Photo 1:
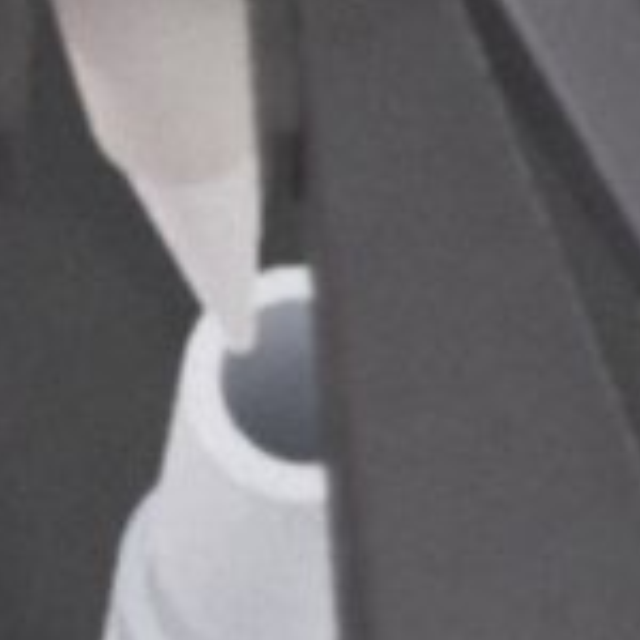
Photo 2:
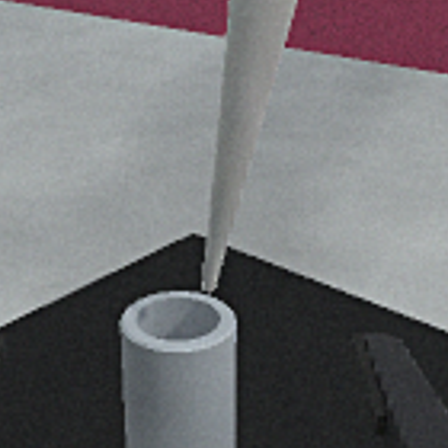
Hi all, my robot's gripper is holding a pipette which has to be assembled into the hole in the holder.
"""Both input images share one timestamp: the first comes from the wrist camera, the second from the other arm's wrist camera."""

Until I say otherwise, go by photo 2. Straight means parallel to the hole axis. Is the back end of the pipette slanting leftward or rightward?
It slants rightward.
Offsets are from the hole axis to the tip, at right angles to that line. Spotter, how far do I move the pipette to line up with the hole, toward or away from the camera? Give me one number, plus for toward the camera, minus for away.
-2.6 mm
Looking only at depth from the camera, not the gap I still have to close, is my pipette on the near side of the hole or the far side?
It's on the near side.
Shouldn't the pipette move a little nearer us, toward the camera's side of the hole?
No
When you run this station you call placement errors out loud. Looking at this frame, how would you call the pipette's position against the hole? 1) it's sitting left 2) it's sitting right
2
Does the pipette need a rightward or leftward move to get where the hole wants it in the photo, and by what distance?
Leftward, 4.0 mm
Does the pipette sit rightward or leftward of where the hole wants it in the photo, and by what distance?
Rightward, 4.0 mm
